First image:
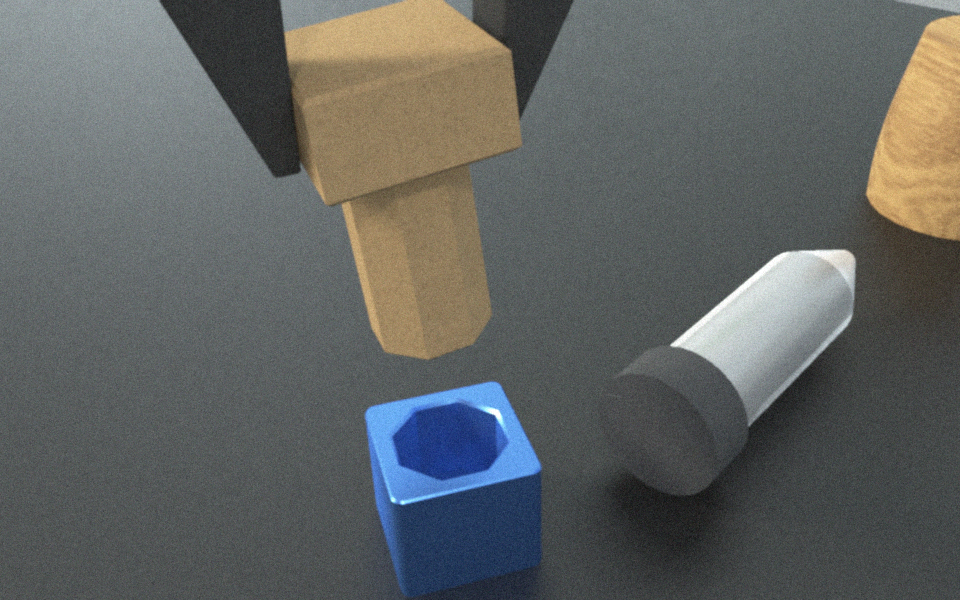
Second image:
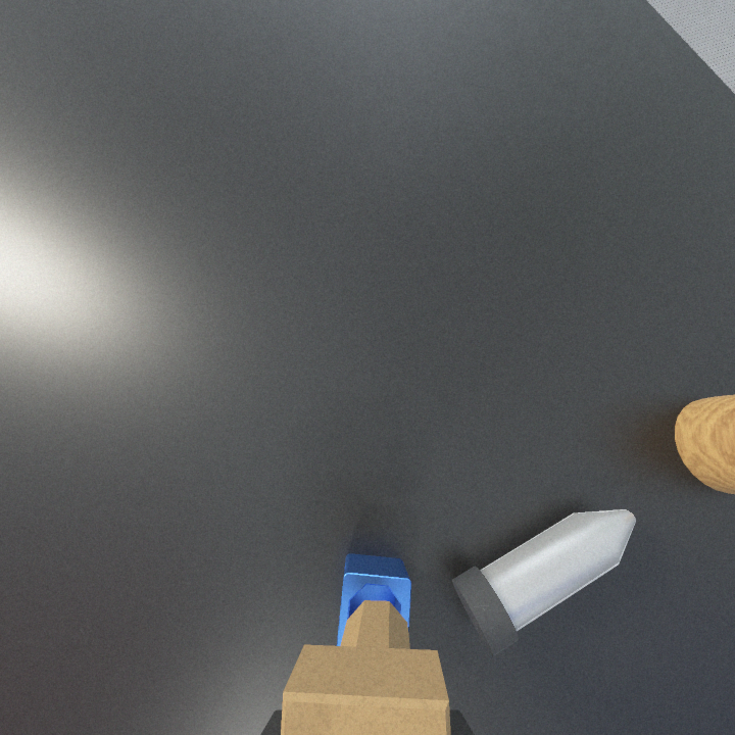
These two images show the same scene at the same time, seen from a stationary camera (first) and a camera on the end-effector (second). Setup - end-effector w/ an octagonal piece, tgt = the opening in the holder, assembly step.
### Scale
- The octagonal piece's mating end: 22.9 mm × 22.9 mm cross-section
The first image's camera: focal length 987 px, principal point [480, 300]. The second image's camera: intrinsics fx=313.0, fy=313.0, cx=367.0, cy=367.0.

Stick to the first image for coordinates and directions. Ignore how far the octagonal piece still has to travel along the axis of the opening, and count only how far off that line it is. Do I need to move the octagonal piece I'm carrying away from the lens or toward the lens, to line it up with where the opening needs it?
I need to move it toward the lens.

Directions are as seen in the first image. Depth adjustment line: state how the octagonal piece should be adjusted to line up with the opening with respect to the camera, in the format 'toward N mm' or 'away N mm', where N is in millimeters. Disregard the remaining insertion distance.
toward 4.9 mm

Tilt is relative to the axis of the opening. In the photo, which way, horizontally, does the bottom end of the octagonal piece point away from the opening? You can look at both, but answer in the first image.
Right

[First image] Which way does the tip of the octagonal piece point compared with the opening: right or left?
Right

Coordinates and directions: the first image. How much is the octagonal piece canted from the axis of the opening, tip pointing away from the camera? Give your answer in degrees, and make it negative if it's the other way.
1.4
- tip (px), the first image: [432, 326]
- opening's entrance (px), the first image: [449, 437]
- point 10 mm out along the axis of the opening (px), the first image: [447, 400]
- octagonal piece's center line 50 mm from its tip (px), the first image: [387, 98]
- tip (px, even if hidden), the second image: [377, 634]
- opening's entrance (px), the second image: [374, 615]
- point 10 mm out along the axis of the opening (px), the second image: [376, 627]
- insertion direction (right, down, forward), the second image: [-0.03, 0.25, 0.97]
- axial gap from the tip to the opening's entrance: 25.9 mm
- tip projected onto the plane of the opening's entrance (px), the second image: [373, 602]
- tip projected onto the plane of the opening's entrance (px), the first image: [439, 423]

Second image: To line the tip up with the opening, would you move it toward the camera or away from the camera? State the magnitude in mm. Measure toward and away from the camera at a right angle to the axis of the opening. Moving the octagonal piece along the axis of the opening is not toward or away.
away, 5.3 mm

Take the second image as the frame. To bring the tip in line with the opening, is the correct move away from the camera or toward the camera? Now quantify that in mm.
away, 5.3 mm
